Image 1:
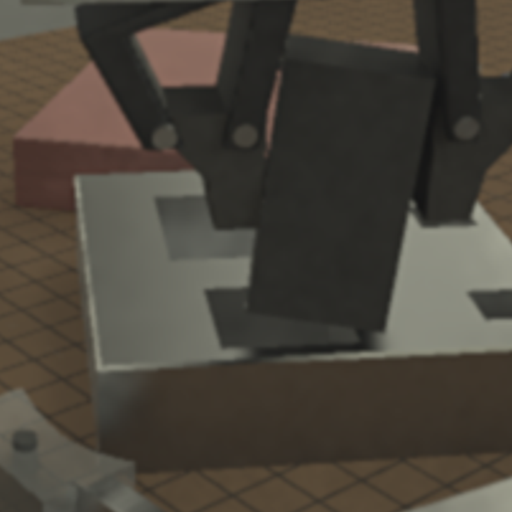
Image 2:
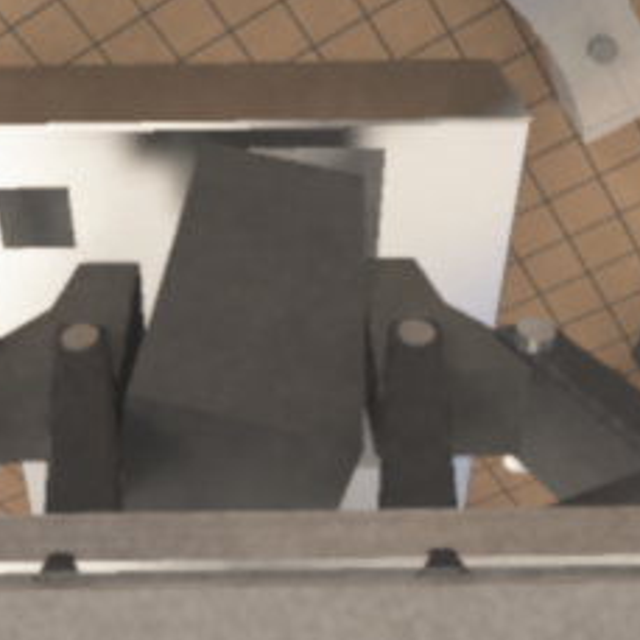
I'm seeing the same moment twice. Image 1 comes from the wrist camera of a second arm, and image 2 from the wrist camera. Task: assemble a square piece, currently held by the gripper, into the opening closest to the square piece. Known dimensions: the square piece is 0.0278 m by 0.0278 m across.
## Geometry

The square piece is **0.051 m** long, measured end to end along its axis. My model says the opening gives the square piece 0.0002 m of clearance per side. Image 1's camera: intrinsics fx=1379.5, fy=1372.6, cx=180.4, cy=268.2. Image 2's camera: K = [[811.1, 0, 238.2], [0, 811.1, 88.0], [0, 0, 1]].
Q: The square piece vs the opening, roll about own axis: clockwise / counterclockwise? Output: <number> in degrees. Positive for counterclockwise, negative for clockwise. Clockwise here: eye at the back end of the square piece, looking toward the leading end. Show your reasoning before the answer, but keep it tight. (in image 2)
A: Across its leading end, its midline runs from [190, 202] to [344, 237]
Matched to the opening, that would run from [189, 214] to [346, 225]
So it's rolled about 11° clockwise
So: -11

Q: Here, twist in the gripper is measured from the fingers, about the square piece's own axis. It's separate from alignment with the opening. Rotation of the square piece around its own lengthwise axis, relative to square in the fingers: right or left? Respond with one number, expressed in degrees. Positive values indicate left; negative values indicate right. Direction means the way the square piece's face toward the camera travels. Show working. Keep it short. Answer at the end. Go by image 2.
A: Across its leading end, its midline runs from [190, 202] to [344, 237]
Square in the fingers, that would run from [189, 214] to [346, 225]
So it's rolled about 11° right
So: -11

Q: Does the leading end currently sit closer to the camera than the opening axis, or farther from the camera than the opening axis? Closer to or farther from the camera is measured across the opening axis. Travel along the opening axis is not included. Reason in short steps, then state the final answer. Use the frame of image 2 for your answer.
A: Image 2: leading end at [267, 219], opening at [304, 214]
Image 1: leading end at [314, 298], opening at [278, 314]
Let g be the gap along the axis, d the offset away from image 2's camera, and s the offset to the right in image 2
s ≈ -6.7 mm
In image 2 it looks 0.2 mm out along the axis: 0.59 g + 0.8 d + 0.03 s = 0.2
In image 1 it looks 3.7 mm out along the axis: 0.89 g + 0.43 d - 0.12 s = 3.7
Solving: g = 4.7 mm, d = -2.9 mm
So: Closer

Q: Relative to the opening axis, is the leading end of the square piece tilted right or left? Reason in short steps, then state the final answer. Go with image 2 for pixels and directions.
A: Leading end at [267, 219]
50 mm back along its center line: [227, 480]
If it were straight, that would be at [280, 466]
The difference has a component of 55.8 px left
At about 8.11 px/mm, that's 55.8 / 8.11 = 6.9 mm
Its back end leans asin(6.9 / 50) = 8° that way, so its leading end points right
So: Right

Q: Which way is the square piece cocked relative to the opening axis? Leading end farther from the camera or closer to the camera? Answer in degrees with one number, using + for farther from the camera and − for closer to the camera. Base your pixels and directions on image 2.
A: -3

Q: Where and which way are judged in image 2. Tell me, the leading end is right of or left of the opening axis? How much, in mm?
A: Left, 6.7 mm
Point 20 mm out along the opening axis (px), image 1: [282, 227]
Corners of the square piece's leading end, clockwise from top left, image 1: [249, 265], [377, 284], [385, 333], [245, 312]
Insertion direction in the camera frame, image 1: [0.00, 0.91, 0.42]
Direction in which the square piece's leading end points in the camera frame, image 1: [-0.13, 0.93, 0.34]
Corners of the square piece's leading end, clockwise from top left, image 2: [202, 140], [364, 175], [326, 292], [180, 259]
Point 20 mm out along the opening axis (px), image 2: [313, 288]
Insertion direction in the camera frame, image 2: [0.00, -0.46, 0.89]
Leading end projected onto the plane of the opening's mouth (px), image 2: [266, 204]
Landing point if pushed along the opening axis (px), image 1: [313, 318]
